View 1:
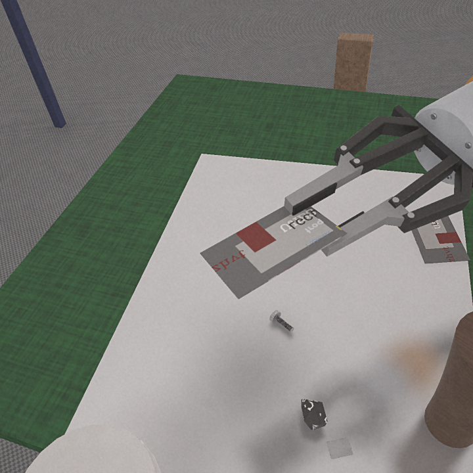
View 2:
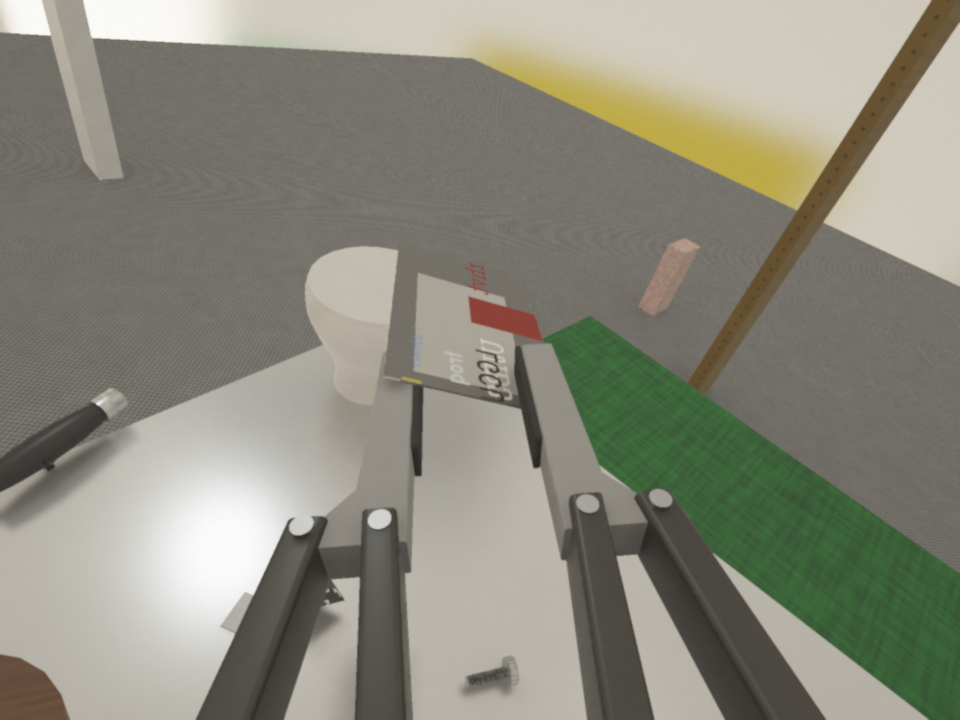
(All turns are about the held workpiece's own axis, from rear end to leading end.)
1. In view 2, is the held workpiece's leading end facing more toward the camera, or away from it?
Away

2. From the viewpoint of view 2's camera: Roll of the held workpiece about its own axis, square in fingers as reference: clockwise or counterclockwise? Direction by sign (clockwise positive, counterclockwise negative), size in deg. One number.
21

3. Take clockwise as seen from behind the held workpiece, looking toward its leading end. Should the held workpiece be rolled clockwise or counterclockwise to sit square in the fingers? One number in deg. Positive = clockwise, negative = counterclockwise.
-21
